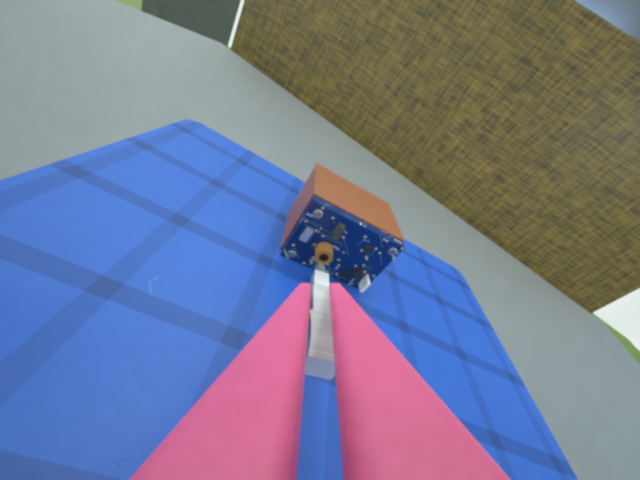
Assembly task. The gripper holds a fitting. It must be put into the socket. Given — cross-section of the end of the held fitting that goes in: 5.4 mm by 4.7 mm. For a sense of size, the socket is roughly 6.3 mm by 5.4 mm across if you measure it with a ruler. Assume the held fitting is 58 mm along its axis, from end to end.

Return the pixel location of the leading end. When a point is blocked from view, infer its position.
(320, 266)

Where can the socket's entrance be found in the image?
(323, 257)

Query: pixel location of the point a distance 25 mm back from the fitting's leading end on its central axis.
(320, 300)

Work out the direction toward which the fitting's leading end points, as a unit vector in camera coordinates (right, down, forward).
[0.00, -0.56, 0.83]

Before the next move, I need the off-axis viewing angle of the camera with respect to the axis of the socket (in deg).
40

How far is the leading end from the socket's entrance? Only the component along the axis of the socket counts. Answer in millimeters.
8.5 mm

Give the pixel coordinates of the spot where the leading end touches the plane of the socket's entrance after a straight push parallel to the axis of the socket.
(320, 256)

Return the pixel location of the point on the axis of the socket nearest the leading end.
(323, 267)

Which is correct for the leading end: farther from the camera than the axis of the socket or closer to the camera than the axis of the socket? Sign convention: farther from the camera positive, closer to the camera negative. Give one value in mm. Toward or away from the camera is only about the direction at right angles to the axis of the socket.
-0.7

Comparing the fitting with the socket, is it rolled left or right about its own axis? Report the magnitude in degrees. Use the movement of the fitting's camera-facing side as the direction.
Unclear from this view: somewhere between 22° left and 11° right. A closer look or another angle would help.

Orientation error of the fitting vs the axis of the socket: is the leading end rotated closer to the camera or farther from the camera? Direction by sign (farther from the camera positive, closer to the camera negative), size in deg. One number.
2

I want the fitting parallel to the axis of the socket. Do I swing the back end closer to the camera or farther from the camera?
farther
